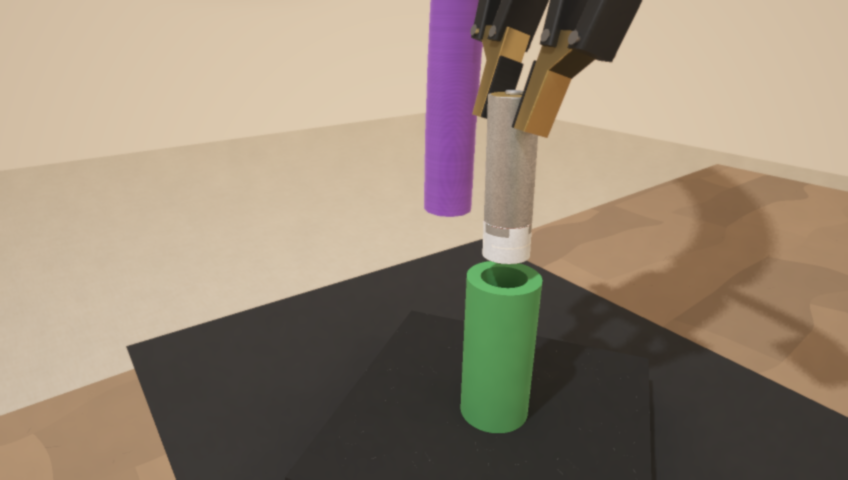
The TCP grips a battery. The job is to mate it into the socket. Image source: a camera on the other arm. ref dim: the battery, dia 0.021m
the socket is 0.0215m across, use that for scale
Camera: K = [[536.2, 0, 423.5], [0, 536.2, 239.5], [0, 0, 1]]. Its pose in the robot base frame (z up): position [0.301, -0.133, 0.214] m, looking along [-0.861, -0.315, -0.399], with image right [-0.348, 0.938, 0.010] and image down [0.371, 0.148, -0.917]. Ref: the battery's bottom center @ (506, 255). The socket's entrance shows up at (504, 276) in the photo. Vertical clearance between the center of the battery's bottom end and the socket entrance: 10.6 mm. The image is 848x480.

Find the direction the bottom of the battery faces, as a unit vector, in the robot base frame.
[0.03, 0.03, -1.00]
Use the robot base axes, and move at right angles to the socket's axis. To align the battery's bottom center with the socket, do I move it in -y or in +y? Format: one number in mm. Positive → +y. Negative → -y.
+0.1
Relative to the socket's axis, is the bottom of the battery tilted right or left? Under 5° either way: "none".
none
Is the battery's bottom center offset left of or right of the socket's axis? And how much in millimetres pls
0.0 mm
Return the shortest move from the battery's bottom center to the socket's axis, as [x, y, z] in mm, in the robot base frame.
[0.8, 0.1, 0.0]
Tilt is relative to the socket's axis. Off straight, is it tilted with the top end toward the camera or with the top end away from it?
Top away
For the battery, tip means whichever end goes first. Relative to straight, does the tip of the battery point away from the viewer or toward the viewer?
toward
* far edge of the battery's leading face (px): (506, 246)
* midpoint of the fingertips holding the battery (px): (507, 125)
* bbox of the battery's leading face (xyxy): [482, 246, 529, 264]
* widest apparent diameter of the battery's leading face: 47 px
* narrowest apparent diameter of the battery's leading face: 18 px
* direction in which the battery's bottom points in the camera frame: [0.01, 0.93, 0.37]
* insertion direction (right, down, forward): [-0.01, 0.92, 0.40]
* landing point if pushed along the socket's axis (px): (504, 276)
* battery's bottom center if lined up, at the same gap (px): (505, 255)
